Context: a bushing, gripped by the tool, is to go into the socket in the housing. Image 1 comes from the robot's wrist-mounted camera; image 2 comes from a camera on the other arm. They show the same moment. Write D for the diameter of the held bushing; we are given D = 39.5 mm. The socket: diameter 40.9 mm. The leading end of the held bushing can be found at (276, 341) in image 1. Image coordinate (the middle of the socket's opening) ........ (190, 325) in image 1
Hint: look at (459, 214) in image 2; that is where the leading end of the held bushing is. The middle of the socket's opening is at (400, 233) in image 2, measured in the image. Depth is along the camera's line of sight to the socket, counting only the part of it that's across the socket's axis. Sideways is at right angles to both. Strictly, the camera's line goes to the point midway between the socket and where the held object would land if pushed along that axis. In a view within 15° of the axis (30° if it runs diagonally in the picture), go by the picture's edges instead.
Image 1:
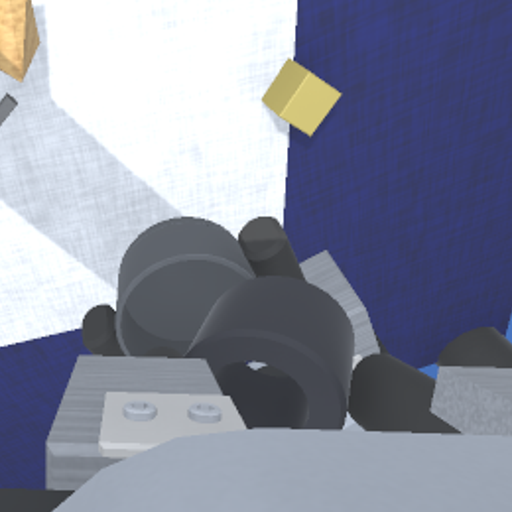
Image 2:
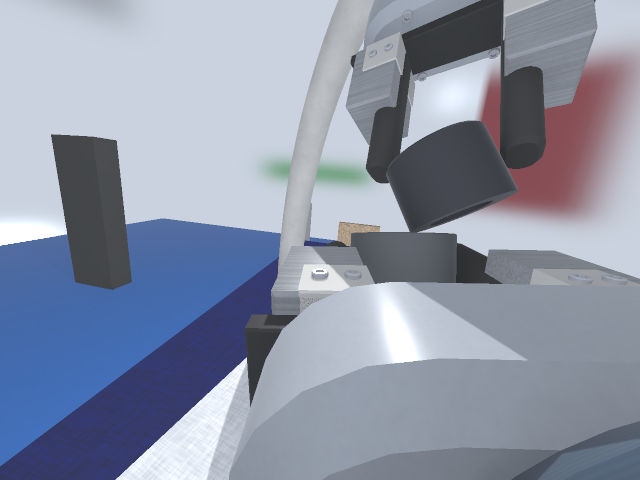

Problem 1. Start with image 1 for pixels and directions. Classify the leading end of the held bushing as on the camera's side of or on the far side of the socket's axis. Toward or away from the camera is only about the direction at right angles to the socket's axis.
far side
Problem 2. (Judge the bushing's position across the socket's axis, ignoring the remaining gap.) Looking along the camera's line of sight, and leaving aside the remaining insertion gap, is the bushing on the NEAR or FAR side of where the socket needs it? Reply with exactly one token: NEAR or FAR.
FAR
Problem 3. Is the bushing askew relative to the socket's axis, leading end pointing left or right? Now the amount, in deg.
right, 22°
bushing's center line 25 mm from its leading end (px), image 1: (257, 395)
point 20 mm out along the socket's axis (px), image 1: (197, 365)
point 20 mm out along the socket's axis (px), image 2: (401, 188)
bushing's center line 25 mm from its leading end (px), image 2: (434, 159)
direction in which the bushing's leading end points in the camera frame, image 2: [0.32, 0.93, -0.18]
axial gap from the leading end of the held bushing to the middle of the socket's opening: 0.0077 m
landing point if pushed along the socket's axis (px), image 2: (459, 233)
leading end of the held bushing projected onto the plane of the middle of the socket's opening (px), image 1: (270, 326)
